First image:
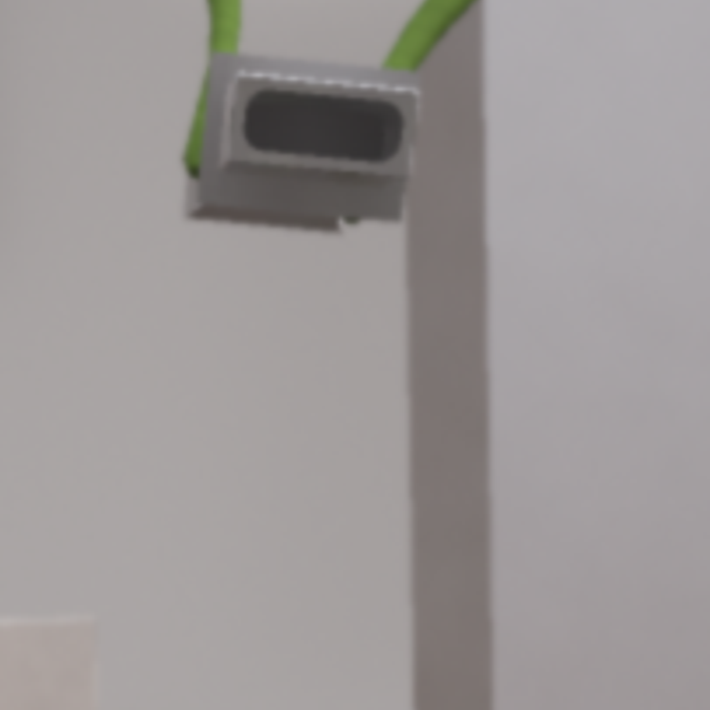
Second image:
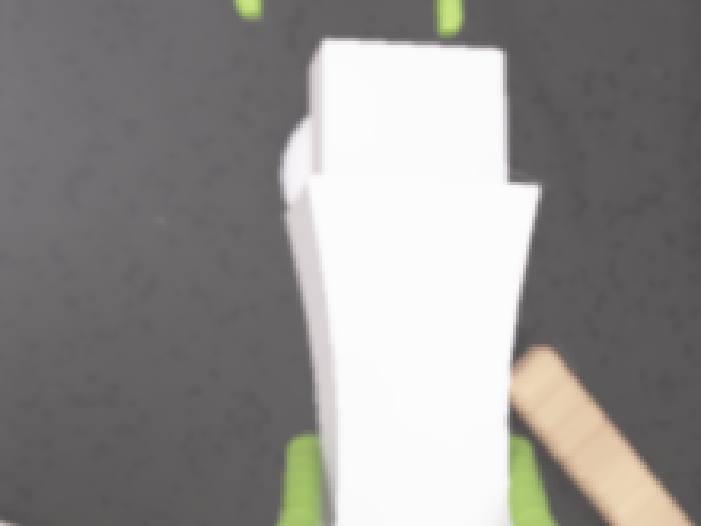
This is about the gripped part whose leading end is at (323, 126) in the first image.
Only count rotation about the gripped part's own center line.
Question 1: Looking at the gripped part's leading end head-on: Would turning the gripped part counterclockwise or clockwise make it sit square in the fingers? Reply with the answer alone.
Clockwise
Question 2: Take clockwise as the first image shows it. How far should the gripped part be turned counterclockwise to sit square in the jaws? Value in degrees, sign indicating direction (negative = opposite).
-10
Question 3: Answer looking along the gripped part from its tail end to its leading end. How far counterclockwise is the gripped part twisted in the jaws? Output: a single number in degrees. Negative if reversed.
-10
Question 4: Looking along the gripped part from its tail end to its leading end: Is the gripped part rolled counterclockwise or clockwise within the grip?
Clockwise
